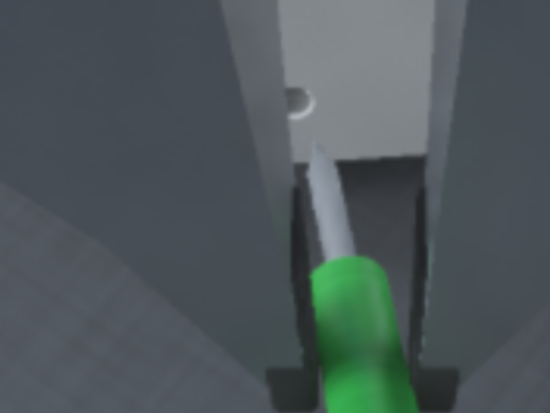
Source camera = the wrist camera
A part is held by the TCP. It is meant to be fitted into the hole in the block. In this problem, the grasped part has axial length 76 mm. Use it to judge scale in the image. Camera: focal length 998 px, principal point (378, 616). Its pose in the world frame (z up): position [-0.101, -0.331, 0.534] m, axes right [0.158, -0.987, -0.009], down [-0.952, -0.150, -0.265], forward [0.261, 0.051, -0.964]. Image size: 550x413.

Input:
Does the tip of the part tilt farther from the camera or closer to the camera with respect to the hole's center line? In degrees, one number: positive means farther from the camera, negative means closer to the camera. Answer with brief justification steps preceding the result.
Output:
Tip at (316, 143)
30 mm back along its center line: (349, 301)
If it were straight, that would be at (330, 334)
The difference has a component of 26.3 px closer to the camera
At about 4.31 px/mm, that's 26.3 / 4.31 = 6.1 mm
Its tail end leans asin(6.1 / 30) = 12° that way, so its tip points farther from the camera
Final answer: 12

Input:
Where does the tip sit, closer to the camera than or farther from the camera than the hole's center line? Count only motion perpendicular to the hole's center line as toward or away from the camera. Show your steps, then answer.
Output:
Tip at (316, 143), hole at (293, 103)
Gap along the axis ≈ 6.1 mm
Pushed straight in, it lands at (313, 107)
Its miss has a component of 5.5 px farther from the camera
Scale that way ≈ 5.41 px/mm
Offset = 5.5 / 5.41 = 1.0 mm
Final answer: Farther

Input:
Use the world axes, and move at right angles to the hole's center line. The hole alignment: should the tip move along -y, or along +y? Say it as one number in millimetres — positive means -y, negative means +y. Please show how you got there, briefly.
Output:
Move right ≈ -2.9 mm, along [0.23, -0.97, -0.03]
Move farther from the camera ≈ -1.0 mm, along [-0.01, 0.03, -1.00]
y: -2.9 × -0.97 + -1.0 × 0.03 = 2.8 mm
Final answer: -2.8

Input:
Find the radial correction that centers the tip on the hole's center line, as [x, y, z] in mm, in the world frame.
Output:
[-0.7, 2.8, 1.1]

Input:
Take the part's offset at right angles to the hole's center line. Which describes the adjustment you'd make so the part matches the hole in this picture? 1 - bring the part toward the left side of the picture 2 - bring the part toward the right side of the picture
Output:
1

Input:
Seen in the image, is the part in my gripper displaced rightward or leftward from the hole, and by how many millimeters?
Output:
Rightward, 2.9 mm

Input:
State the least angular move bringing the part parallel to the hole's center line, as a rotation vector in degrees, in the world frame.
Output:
[3, -11, -5]

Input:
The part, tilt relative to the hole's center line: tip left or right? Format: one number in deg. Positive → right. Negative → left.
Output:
-5

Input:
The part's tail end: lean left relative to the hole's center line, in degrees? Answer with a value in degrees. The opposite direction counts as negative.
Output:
-5

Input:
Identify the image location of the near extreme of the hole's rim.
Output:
(292, 89)

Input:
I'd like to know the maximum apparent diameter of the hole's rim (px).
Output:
36 px

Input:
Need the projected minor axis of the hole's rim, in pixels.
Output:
28 px

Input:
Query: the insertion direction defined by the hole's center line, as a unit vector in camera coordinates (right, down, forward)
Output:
[-0.08, -0.96, 0.27]

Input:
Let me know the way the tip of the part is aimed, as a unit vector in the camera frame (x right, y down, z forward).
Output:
[-0.17, -0.88, 0.45]

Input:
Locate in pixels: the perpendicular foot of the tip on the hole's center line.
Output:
(295, 139)

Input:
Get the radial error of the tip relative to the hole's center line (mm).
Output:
3.0 mm
